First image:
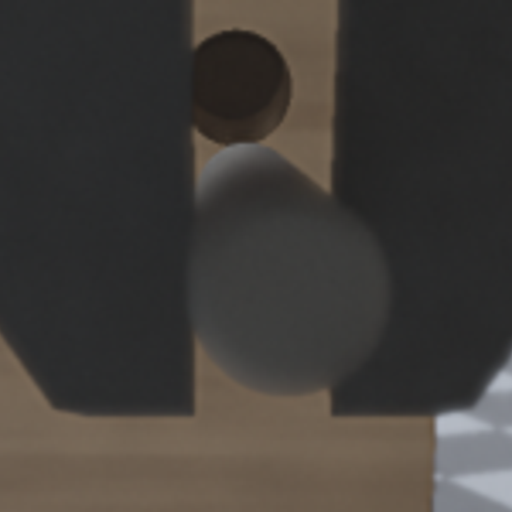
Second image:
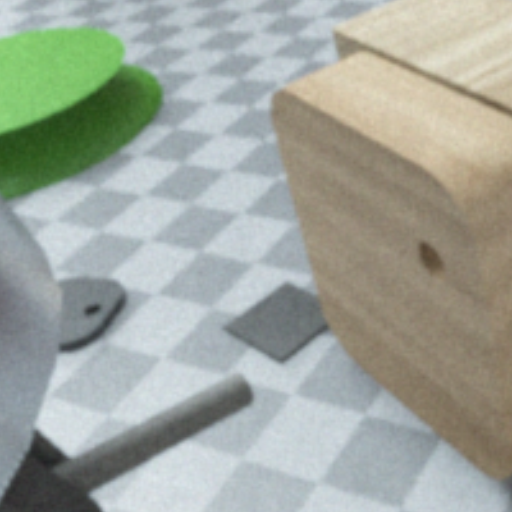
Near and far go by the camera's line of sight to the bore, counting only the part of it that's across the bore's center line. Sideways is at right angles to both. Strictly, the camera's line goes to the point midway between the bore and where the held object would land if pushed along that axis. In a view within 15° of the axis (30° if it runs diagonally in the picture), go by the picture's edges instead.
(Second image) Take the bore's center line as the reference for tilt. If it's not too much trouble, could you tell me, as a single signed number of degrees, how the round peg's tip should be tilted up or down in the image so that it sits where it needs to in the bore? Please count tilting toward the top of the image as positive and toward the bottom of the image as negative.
+3°
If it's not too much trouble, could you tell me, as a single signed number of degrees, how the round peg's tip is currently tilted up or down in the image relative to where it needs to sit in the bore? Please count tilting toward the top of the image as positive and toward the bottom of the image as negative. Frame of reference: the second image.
-3°
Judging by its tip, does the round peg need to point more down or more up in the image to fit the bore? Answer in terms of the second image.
up
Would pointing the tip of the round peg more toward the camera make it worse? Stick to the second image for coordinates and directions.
No
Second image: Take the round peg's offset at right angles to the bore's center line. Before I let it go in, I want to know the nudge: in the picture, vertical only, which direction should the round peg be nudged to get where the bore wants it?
Up
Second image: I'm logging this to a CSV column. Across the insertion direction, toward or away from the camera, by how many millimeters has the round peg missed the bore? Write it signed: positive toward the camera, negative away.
-1.1
